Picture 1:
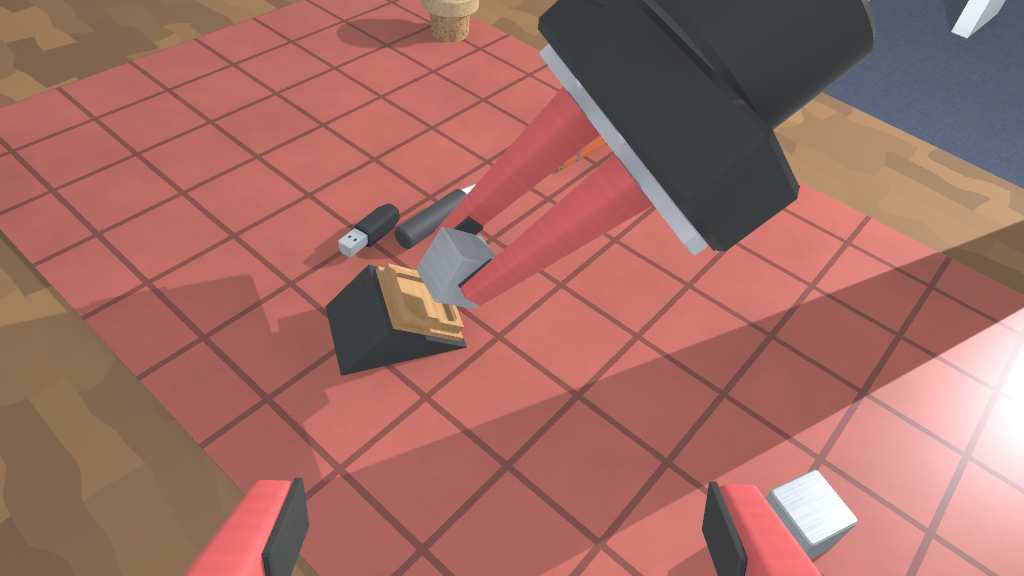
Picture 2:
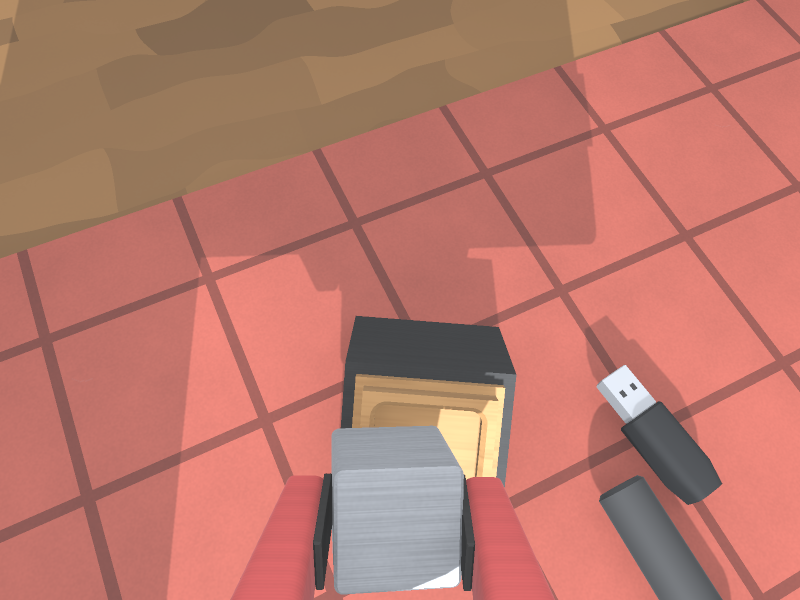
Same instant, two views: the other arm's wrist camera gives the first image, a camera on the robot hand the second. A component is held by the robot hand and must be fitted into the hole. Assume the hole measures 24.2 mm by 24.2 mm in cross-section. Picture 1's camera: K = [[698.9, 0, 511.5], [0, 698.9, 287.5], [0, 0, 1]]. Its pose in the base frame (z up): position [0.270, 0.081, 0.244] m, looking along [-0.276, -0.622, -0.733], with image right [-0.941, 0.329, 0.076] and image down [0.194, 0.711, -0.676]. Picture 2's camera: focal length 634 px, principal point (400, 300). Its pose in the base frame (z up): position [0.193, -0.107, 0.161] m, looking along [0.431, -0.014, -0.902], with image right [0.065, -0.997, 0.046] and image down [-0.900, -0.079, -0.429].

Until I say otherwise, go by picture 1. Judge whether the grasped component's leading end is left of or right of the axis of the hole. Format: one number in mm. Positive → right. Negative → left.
5.1
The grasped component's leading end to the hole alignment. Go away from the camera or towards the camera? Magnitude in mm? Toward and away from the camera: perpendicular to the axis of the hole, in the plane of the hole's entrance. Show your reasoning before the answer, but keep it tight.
Picture 1: leading end at (445, 289), hole at (426, 295)
Picture 2: leading end at (385, 478), hole at (425, 461)
Let g be the gap along the axis, d the offset away from picture 1's camera, and s the offset to the right in picture 1
s ≈ 5.1 mm
In picture 1 it looks 6.8 mm out along the axis: 0.84 g + 0.54 d - 0.01 s = 6.8
In picture 2 it looks -8.5 mm across the axis (right is positive): 0.63 d - 0.78 s = -8.5
Solving: g = 12.8 mm, d = -7.2 mm
Final answer: 7.2 mm away
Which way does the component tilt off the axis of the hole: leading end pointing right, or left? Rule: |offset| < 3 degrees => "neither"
right
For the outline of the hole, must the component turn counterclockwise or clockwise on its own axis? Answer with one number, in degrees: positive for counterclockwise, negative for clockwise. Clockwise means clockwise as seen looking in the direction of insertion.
-4
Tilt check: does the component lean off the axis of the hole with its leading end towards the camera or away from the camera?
towards
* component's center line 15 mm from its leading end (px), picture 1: (463, 261)
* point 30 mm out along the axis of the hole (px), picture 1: (463, 246)
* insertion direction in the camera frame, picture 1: [-0.57, 0.67, 0.47]
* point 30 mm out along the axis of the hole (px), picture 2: (432, 524)
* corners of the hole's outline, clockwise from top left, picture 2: (375, 405), (483, 413), (473, 516), (367, 508)
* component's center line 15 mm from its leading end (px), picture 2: (394, 511)
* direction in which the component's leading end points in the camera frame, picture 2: [-0.13, -0.12, 0.98]
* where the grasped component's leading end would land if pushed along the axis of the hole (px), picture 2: (386, 455)
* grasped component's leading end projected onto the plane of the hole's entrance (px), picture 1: (429, 309)
